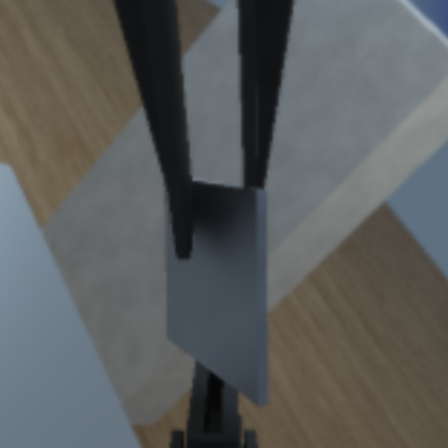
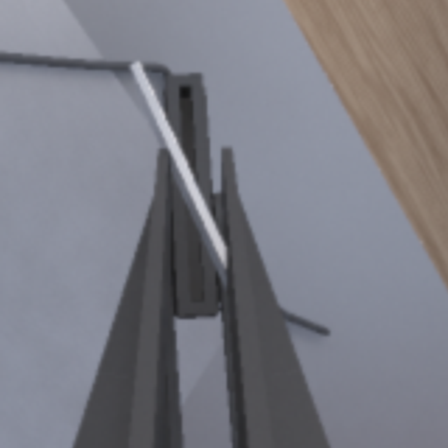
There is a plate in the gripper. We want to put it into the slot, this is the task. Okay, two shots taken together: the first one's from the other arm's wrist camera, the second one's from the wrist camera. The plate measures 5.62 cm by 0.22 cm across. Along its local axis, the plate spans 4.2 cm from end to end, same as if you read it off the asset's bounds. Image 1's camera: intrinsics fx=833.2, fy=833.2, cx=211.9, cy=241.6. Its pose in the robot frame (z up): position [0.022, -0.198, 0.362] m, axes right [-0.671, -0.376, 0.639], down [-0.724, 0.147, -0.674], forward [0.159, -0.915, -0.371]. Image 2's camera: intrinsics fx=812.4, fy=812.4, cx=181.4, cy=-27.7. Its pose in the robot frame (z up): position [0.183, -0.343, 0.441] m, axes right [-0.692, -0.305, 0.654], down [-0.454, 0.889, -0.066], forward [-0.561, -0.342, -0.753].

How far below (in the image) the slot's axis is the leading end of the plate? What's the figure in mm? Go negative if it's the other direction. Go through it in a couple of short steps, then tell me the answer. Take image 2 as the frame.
Leading end at [188, 197], slot at [190, 188]
Gap along the axis ≈ 4.9 mm
Pushed straight in, it lands at [188, 199]
Its miss has a component of 11.3 px down in the image
Scale that way ≈ 3.75 px/mm
Offset = 11.3 / 3.75 = 3.0 mm
=> +3.0
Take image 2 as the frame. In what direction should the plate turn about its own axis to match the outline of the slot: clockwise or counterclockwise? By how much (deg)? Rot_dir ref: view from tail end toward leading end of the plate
clockwise, 22°
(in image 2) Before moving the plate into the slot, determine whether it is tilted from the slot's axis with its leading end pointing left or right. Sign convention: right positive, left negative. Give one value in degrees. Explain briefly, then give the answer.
Leading end at [188, 197]
30 mm back along its center line: [186, 181]
If it were straight, that would be at [188, 184]
The difference has a component of 1.9 px left
At about 4.27 px/mm, that's 1.9 / 4.27 = 0.4 mm
Its tail end leans asin(0.4 / 30) = 1° that way, so its leading end points right
=> +1
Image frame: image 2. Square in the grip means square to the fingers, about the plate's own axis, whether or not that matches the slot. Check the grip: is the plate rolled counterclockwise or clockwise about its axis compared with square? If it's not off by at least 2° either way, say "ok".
counterclockwise
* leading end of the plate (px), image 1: [210, 367]
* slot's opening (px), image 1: [215, 384]
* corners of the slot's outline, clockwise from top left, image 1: [209, 348], [224, 348], [222, 433], [202, 433]
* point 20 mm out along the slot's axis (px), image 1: [215, 299]
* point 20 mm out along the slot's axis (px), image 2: [191, 179]
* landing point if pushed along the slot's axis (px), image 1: [210, 388]
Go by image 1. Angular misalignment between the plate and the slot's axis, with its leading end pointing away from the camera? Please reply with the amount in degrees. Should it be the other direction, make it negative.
-1
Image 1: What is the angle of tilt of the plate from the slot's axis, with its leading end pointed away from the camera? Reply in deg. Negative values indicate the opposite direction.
-1
